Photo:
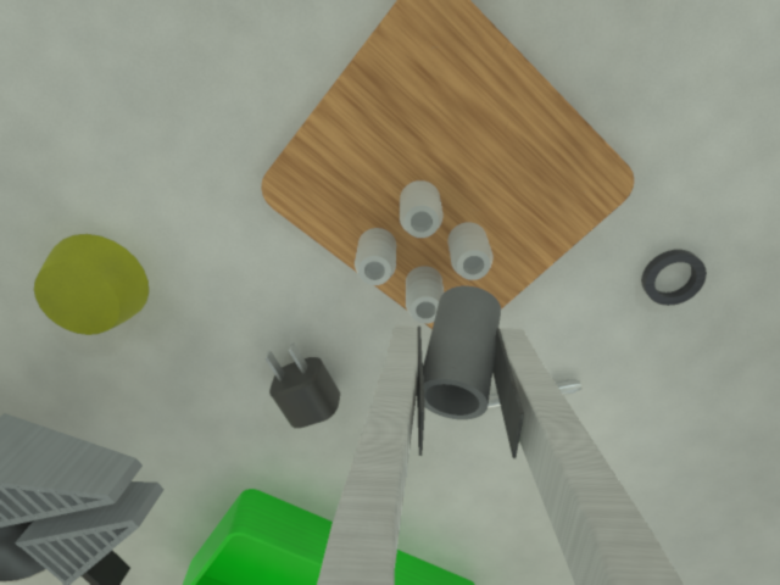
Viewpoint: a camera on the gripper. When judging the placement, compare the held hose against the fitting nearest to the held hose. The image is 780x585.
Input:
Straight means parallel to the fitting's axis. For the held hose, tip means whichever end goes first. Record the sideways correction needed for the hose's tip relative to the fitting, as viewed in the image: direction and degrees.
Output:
Left, 17°
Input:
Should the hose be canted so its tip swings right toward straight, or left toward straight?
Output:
Left
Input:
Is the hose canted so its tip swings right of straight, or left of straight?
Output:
Right
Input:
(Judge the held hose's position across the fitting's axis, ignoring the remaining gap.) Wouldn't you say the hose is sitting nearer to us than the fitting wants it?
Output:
No
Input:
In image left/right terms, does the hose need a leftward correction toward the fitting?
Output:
No
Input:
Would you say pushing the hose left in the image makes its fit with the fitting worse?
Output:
Yes
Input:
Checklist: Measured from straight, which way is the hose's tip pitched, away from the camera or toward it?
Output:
The tip is pitched 14° toward the camera.
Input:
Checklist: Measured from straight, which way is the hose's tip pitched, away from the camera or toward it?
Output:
The tip is pitched 14° toward the camera.
